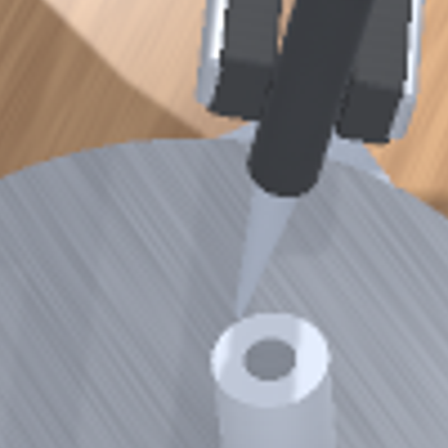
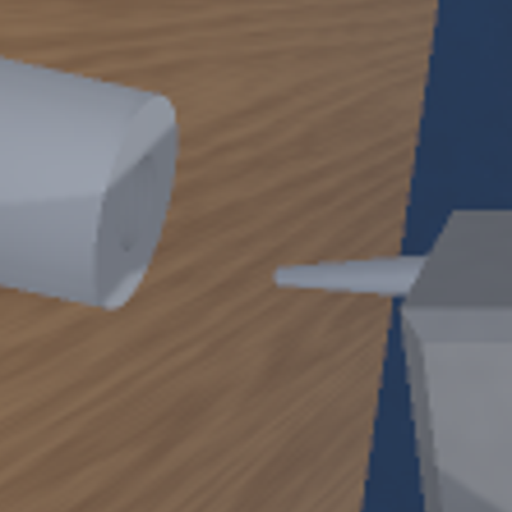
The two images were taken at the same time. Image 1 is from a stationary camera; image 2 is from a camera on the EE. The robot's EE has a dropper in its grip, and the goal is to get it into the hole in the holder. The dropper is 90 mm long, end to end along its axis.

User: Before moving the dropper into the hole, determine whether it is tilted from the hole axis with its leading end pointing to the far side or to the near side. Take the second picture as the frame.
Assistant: far side
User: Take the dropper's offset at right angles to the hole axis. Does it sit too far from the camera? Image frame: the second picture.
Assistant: Yes.
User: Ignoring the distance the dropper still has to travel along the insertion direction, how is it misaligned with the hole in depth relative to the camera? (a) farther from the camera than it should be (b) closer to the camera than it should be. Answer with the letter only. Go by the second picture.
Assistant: a
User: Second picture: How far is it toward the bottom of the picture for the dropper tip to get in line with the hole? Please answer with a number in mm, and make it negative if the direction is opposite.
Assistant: -3.8
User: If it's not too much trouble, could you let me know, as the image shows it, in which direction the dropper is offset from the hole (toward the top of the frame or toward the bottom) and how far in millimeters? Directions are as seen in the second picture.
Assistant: Toward the bottom of the frame, 3.8 mm
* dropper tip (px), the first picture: (238,313)
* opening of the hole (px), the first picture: (270,359)
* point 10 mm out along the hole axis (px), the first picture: (266,324)
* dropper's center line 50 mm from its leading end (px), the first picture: (295,127)
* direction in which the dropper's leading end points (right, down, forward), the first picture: [-0.18, 0.48, 0.86]
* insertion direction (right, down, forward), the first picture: [0.07, 0.51, 0.86]
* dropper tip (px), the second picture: (278,276)
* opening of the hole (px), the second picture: (137,202)
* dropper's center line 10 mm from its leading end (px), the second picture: (385,276)
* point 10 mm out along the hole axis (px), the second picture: (247,227)
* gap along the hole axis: 13.2 mm
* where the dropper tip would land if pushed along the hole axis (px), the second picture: (134,244)
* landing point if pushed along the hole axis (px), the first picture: (244,360)
